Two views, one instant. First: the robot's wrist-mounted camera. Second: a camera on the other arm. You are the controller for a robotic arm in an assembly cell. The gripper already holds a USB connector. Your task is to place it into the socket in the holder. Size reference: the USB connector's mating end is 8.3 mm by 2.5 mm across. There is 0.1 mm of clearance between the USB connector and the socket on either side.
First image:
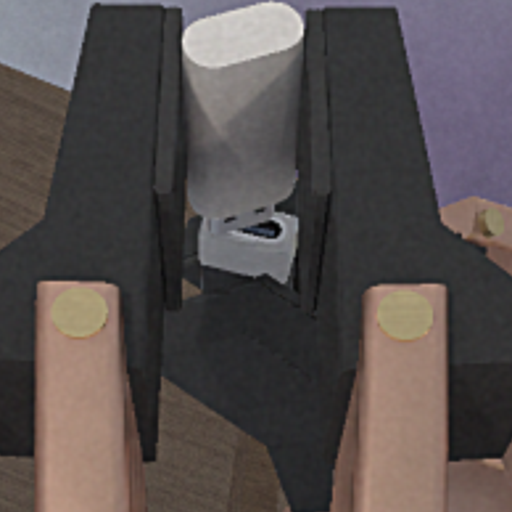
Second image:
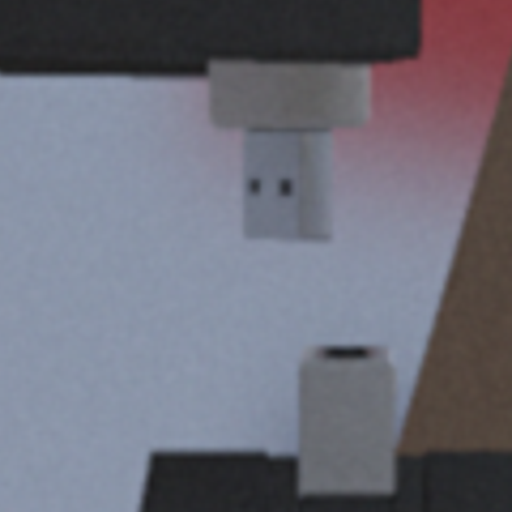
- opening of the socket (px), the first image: [248, 224]
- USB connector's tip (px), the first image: [241, 220]
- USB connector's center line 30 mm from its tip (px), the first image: [242, 68]
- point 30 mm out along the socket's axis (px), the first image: [251, 82]
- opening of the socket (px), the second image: [346, 352]
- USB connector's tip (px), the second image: [286, 239]
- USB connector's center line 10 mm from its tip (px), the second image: [286, 80]
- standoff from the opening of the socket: 7 mm
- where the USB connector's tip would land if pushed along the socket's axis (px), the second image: [287, 352]
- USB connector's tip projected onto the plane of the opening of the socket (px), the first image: [240, 249]
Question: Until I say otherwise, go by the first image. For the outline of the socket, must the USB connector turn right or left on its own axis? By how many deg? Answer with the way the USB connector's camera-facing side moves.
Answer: left, 35°
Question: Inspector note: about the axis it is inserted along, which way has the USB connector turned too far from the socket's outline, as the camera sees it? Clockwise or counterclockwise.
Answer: counterclockwise
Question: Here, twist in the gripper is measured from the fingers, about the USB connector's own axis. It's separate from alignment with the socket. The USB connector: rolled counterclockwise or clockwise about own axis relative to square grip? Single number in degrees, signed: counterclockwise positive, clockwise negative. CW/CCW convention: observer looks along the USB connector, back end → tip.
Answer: +20
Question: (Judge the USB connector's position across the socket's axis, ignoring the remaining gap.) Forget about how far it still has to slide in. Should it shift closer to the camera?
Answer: No
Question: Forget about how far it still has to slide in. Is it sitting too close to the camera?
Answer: Yes
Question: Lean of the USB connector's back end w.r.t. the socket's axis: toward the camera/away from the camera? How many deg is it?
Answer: 0°
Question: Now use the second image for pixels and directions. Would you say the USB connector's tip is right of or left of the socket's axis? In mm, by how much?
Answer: left, 4 mm
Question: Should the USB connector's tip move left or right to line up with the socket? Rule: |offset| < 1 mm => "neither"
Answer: right
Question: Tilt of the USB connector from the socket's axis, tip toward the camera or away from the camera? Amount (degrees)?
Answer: 0°
